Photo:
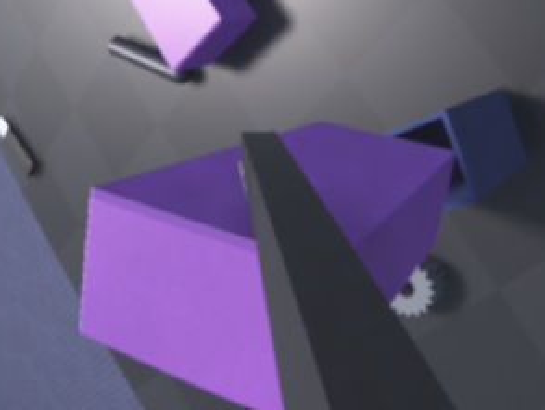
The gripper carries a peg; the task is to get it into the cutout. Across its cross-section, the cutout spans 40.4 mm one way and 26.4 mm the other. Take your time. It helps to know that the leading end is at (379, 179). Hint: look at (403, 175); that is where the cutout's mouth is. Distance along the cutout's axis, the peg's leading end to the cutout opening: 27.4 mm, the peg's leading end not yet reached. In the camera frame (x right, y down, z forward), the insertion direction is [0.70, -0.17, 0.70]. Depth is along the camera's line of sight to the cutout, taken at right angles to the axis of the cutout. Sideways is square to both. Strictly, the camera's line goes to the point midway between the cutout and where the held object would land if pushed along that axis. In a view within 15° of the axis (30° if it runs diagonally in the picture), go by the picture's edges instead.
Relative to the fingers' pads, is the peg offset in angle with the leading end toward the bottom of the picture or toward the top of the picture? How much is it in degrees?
down, 11 degrees
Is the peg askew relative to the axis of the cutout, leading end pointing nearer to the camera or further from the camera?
further
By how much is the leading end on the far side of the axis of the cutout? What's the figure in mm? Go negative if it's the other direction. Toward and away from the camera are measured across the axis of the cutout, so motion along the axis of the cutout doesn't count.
-8
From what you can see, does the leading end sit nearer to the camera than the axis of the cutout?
yes
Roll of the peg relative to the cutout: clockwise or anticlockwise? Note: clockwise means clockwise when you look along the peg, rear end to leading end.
clockwise
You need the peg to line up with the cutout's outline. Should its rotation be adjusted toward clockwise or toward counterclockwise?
It should be adjusted toward counterclockwise.
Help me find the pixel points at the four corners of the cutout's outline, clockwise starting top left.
(341, 155), (441, 116), (471, 196), (367, 228)
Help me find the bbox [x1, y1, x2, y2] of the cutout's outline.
[341, 116, 471, 228]
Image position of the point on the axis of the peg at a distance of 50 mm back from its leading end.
(318, 221)
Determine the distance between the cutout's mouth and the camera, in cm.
22.1 cm
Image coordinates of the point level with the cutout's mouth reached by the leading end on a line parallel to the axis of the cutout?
(419, 159)
